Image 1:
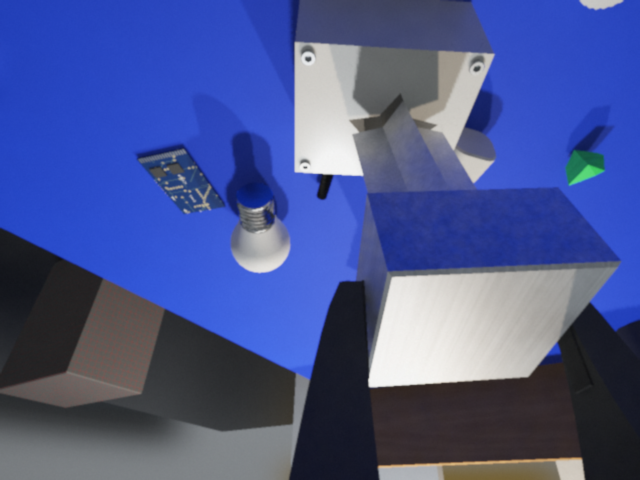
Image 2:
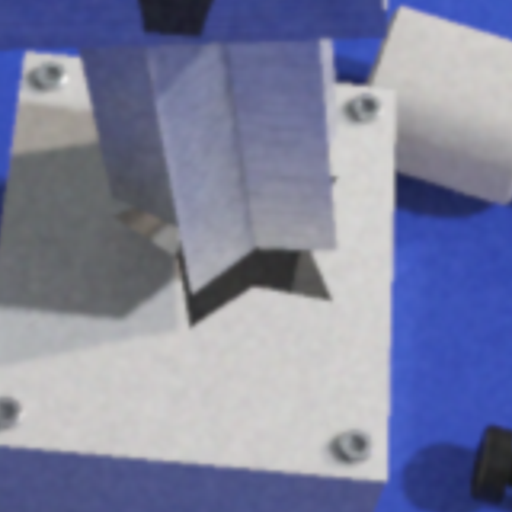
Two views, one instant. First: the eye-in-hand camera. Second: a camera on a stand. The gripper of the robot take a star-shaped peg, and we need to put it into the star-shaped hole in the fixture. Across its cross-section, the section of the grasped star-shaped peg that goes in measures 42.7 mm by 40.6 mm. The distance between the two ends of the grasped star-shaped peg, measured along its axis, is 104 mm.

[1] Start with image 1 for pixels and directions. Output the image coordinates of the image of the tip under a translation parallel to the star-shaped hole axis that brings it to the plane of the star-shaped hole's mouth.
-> [393, 132]
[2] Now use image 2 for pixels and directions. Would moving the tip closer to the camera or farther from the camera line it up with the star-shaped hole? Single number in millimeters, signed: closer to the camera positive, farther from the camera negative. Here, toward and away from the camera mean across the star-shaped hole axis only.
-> 1.2
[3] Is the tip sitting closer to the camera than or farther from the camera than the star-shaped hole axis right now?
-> farther
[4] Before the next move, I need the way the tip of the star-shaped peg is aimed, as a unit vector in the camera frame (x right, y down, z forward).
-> [0.09, 0.60, 0.80]
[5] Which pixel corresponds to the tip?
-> [236, 193]
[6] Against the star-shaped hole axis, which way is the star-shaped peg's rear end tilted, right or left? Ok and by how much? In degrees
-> left, 11 degrees
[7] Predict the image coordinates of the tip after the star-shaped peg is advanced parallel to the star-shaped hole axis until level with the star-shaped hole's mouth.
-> [231, 221]
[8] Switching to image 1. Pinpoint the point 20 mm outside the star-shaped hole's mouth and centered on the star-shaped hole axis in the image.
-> [393, 162]
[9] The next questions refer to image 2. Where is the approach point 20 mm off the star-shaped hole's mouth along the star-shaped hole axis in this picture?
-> [246, 170]
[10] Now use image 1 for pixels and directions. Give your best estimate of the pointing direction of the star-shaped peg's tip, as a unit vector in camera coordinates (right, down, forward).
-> [-0.07, -0.70, 0.71]
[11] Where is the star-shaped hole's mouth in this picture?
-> [390, 134]
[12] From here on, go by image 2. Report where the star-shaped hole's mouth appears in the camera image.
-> [236, 228]
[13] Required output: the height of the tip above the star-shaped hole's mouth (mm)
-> 9.9 mm
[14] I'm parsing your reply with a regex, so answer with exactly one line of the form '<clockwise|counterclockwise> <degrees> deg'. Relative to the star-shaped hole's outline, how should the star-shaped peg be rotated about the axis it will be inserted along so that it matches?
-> clockwise 2 deg
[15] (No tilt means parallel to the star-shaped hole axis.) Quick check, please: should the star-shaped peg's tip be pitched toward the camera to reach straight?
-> No
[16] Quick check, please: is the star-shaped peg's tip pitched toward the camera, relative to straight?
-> Yes
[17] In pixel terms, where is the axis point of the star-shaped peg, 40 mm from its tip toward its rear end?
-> [214, 46]
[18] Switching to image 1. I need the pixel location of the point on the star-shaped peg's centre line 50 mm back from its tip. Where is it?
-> [422, 213]
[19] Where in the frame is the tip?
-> [395, 146]
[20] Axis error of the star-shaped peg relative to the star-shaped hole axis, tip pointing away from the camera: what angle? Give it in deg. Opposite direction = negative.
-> 8
